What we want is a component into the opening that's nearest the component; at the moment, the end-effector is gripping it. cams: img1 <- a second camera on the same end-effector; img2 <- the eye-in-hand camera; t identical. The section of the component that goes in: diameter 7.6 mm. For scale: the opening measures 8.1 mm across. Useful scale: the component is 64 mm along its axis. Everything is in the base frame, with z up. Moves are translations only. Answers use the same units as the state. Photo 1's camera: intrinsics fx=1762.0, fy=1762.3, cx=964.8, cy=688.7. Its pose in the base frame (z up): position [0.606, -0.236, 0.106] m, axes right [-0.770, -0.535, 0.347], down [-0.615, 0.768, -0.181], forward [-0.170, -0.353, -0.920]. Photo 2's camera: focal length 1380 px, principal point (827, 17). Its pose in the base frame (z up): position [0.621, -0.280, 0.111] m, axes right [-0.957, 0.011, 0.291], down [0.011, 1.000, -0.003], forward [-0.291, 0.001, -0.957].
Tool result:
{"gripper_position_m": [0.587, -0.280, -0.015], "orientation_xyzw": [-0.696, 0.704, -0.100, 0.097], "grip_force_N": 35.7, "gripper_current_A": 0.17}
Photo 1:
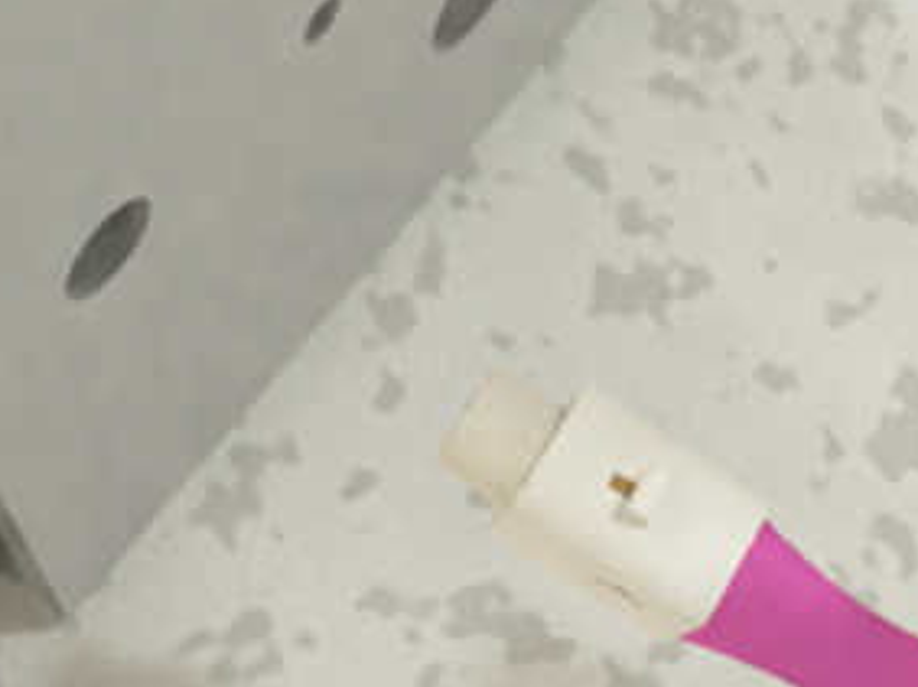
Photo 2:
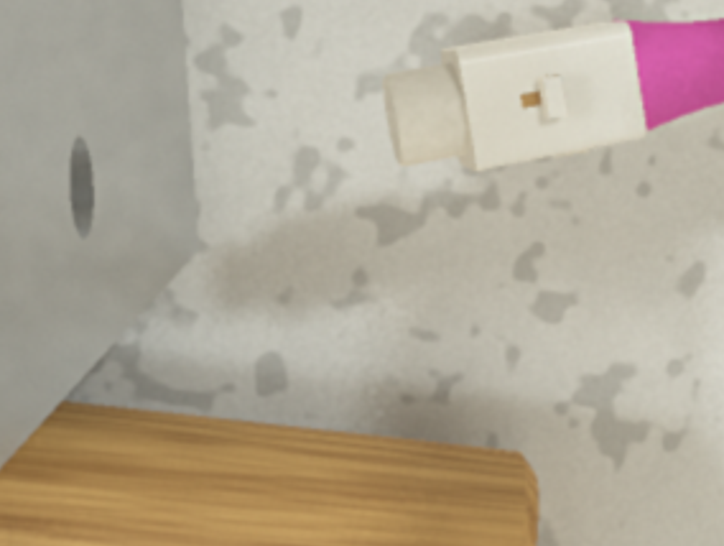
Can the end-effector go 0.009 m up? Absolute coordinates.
[0.587, -0.280, -0.006]
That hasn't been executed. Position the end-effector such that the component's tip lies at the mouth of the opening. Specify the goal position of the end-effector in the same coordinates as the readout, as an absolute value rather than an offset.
[0.610, -0.275, -0.019]
